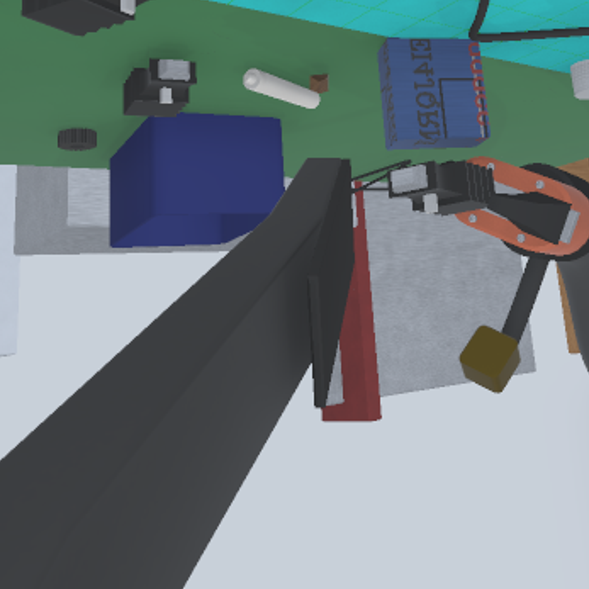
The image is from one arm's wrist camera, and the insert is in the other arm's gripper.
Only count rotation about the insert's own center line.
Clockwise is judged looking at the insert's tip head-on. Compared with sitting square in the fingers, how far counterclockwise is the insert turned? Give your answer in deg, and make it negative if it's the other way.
29

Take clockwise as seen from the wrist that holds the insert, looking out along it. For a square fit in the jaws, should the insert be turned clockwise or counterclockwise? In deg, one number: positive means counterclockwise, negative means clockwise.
29

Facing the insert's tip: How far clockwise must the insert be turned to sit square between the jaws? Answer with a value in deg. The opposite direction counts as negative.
29
